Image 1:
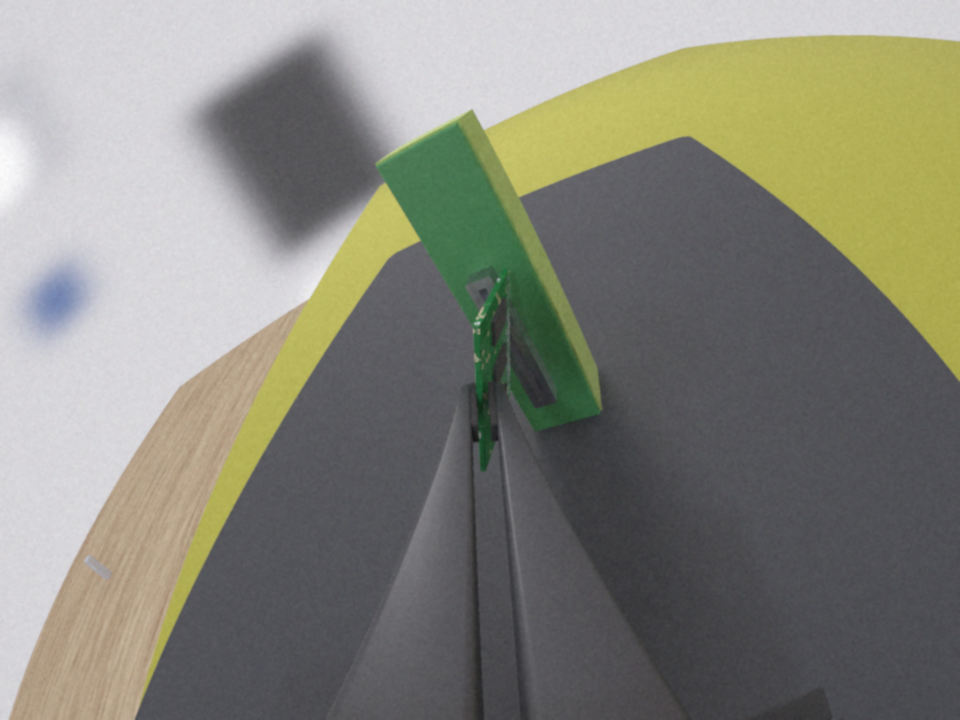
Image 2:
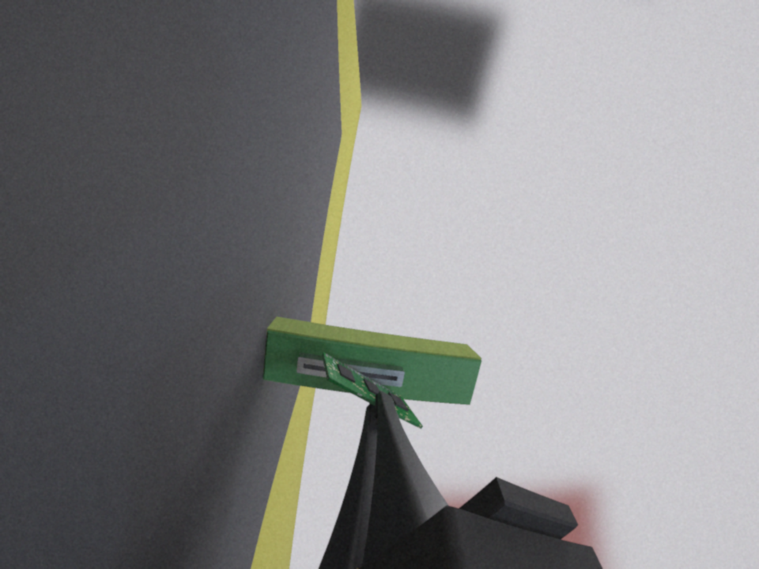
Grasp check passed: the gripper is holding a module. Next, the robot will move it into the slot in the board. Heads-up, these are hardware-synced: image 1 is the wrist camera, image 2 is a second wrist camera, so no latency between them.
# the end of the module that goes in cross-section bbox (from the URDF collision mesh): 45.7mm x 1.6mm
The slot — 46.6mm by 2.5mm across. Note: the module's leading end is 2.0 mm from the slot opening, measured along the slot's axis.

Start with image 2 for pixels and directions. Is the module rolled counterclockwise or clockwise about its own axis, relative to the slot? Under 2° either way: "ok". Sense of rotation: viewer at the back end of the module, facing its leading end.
clockwise

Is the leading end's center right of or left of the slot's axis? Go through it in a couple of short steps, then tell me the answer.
Leading end at (362, 376), slot at (350, 372)
Gap along the axis ≈ 2.0 mm
Pushed straight in, it lands at (362, 375)
Its miss has a component of 11.8 px right
Scale that way ≈ 2.05 px/mm
Offset = 11.8 / 2.05 = 5.8 mm
Answer: right

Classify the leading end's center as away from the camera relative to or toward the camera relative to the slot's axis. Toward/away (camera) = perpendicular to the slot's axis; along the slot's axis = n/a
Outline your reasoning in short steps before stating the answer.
Image 2: leading end at (362, 376), slot at (350, 372)
Image 1: leading end at (507, 337), slot at (515, 348)
Let g be the gap along the axis, d the offset away from image 2's camera, and s the offset to the right in image 2
s ≈ 5.8 mm
In image 2 it looks 1.9 mm out along the axis: 0.38 g + 0.92 d - 0.04 s = 1.9
In image 1 it looks -3.1 mm out along the axis: 0.59 g - 0.54 d - 0.6 s = -3.1
Solving: g = 2.0 mm, d = 1.5 mm
Answer: away

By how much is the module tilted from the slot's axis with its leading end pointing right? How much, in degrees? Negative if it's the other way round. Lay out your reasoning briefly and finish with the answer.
Leading end at (362, 376)
20 mm back along its center line: (370, 391)
If it were straight, that would be at (364, 394)
The difference has a component of 6.0 px right
At about 2.32 px/mm, that's 6.0 / 2.32 = 2.6 mm
Its back end leans asin(2.6 / 20) = 7° that way, so its leading end points left
Answer: -7

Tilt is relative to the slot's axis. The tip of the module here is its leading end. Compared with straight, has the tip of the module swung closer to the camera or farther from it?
farther

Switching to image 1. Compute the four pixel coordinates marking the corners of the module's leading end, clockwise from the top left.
(503, 269), (509, 269), (509, 396), (505, 396)

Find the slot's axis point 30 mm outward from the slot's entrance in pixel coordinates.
(507, 415)

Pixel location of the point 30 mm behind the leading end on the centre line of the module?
(484, 396)

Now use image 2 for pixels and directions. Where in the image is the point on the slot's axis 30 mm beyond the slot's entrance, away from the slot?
(351, 400)

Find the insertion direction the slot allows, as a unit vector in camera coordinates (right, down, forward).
[-0.08, -0.14, 0.99]

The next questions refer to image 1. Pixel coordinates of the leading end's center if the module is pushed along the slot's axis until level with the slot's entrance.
(507, 334)
